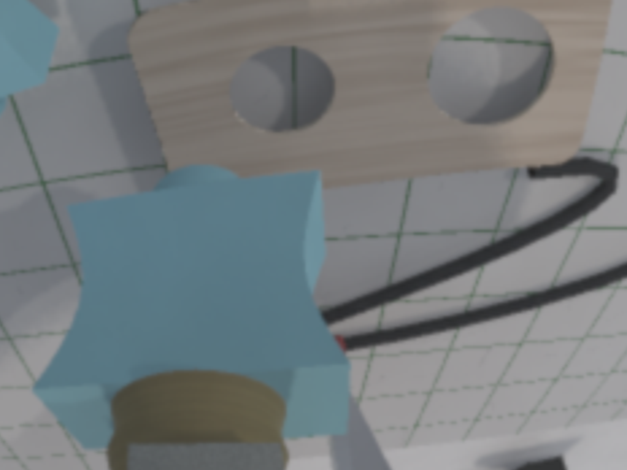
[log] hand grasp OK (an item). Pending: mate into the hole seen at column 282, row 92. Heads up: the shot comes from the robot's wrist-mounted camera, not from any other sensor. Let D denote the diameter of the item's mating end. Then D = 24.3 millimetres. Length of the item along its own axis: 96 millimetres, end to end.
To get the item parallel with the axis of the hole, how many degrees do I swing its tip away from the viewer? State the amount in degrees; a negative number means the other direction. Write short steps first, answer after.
If it were straight, the item would be seen about 41° from end-on
It's seen about 44° from end-on
Its rear end leans 44 - 41 = 3° away from the viewer, so its tip points toward the viewer
Answer: 3
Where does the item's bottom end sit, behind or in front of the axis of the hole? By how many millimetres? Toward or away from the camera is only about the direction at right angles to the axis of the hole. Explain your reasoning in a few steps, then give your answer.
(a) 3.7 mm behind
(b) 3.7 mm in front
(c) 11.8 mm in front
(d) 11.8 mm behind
Tip at (201, 201), hole at (282, 92)
Gap along the axis ≈ 22.6 mm
Pushed straight in, it lands at (196, 145)
Its miss has a component of 37.8 px away from the viewer
Scale that way ≈ 3.21 px/mm
Offset = 37.8 / 3.21 = 11.8 mm
Answer: d
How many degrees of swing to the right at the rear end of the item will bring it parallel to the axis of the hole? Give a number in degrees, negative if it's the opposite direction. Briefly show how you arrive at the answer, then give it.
Tip at (201, 201)
50 mm back along its center line: (198, 390)
If it were straight, that would be at (216, 384)
The difference has a component of 18.8 px to the left
At about 5.38 px/mm, that's 18.8 / 5.38 = 3.5 mm
Its rear end leans asin(3.5 / 50) = 4° that way, so its tip points to the right
Answer: 4
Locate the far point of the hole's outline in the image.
(288, 134)
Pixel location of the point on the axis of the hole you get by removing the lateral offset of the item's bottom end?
(299, 145)
